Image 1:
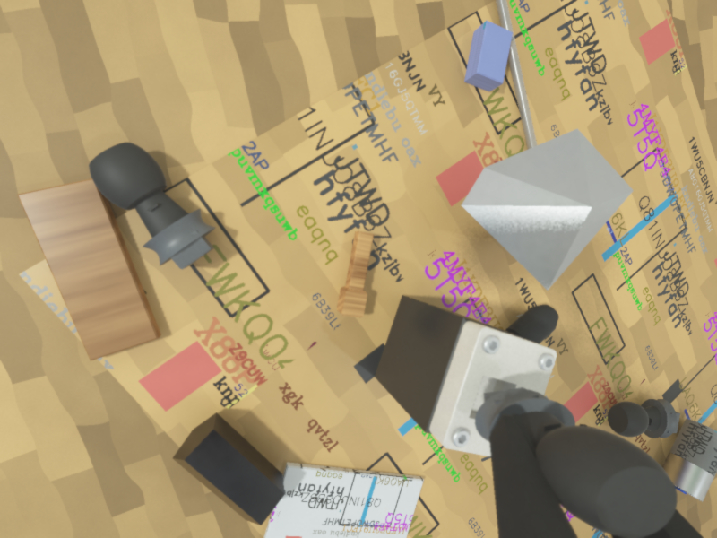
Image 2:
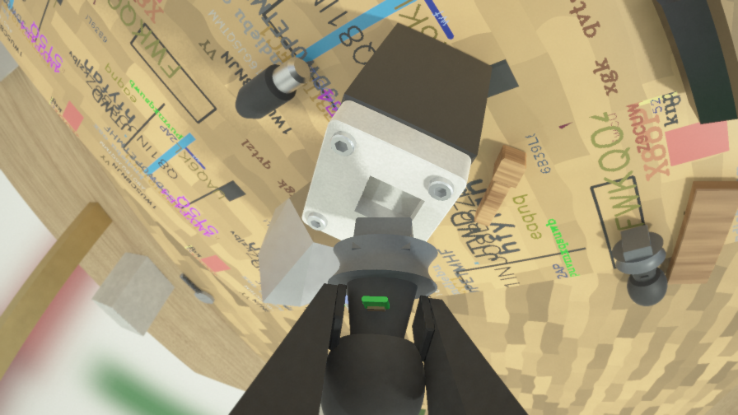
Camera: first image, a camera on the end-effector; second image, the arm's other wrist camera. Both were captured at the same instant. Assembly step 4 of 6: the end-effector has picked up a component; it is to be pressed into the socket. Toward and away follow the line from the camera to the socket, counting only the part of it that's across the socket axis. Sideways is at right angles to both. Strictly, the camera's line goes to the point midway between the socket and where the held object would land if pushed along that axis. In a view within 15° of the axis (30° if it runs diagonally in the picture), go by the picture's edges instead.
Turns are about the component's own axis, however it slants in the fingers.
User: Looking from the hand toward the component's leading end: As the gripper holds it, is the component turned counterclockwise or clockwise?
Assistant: Counterclockwise
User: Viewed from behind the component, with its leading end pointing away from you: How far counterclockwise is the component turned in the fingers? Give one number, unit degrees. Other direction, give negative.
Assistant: 16
